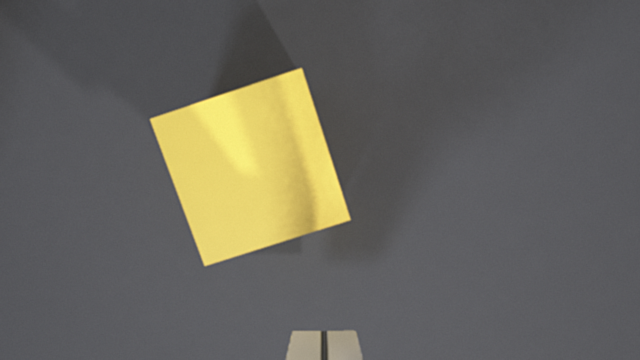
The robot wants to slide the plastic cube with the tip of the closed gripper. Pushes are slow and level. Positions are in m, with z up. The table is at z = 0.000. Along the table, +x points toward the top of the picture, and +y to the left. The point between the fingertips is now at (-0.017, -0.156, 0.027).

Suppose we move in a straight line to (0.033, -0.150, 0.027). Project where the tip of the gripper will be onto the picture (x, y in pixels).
(304, 193)

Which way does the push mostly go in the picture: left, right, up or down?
up

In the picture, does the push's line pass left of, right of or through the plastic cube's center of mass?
Right of it

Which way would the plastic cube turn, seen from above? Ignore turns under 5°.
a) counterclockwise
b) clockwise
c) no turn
a

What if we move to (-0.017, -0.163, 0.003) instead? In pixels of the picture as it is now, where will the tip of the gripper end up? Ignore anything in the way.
(341, 314)
